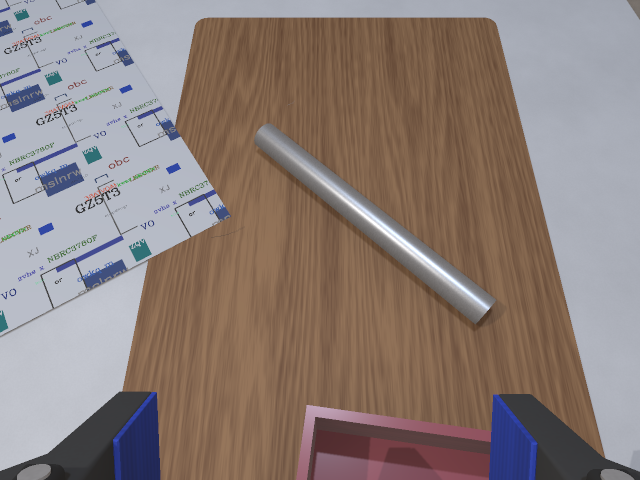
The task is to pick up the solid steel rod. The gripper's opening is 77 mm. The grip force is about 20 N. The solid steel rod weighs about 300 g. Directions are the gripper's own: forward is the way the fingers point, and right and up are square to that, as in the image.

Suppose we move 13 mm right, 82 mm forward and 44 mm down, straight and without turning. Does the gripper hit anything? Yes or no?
Yes

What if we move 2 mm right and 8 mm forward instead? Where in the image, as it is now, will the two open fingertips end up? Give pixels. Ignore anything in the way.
[176, 421] and [486, 424]

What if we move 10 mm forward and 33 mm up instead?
[168, 291] and [482, 293]

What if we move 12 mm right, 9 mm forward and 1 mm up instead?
[219, 414] and [526, 416]
